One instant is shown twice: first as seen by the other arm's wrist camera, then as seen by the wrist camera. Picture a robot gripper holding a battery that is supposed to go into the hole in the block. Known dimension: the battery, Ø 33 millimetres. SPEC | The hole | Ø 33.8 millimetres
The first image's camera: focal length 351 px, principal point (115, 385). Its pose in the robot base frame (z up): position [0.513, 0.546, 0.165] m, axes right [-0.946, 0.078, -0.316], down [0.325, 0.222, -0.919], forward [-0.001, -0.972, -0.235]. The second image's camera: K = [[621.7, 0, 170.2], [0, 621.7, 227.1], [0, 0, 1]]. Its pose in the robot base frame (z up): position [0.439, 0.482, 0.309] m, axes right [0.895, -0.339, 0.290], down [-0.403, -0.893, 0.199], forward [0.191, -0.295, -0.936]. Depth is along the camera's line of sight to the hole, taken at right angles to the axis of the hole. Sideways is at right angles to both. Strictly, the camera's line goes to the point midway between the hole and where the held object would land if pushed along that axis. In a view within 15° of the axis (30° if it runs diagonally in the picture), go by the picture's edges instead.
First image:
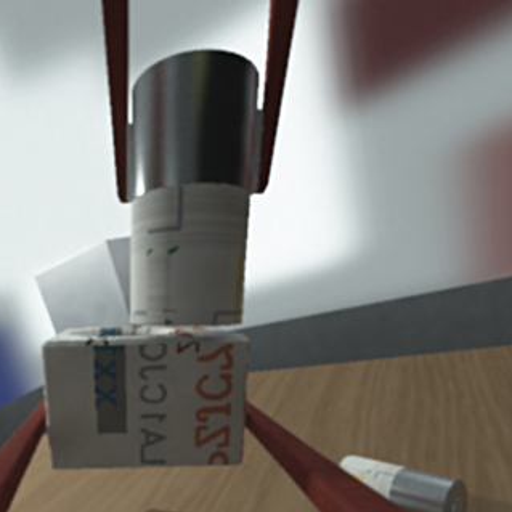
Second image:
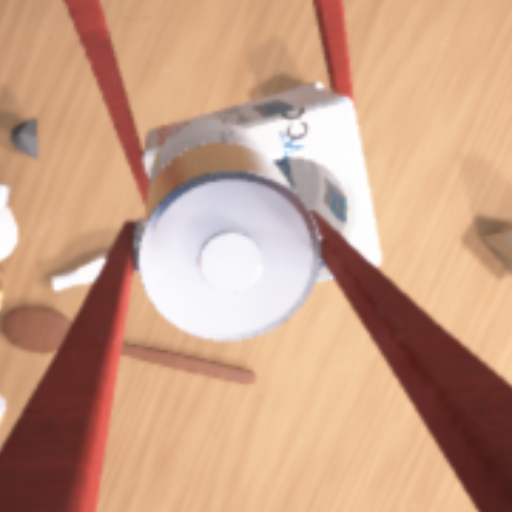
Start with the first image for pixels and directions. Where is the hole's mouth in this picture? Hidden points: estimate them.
(120, 331)

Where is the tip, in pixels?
(184, 323)

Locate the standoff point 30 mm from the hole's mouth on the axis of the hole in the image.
(118, 241)

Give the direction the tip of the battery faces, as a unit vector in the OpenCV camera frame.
[0.01, 0.97, 0.23]

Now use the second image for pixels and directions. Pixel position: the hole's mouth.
(290, 215)

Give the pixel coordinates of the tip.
(210, 180)

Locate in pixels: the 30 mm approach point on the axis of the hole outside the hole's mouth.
(315, 252)

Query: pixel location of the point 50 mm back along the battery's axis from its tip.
(225, 240)

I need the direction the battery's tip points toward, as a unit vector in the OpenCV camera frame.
[0.00, -0.31, 0.95]

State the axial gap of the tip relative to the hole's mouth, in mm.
3.2 mm

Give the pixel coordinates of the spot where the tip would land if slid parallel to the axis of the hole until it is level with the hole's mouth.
(209, 177)

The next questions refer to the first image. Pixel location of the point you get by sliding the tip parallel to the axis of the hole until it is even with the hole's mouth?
(184, 333)

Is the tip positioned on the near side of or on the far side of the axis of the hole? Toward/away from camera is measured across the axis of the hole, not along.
Near side

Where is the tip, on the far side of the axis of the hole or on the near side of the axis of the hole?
Near side

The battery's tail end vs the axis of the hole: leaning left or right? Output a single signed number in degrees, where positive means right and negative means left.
1

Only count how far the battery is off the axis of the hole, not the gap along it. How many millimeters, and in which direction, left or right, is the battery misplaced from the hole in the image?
21.0 mm, right

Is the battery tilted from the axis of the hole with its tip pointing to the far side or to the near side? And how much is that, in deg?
0 deg
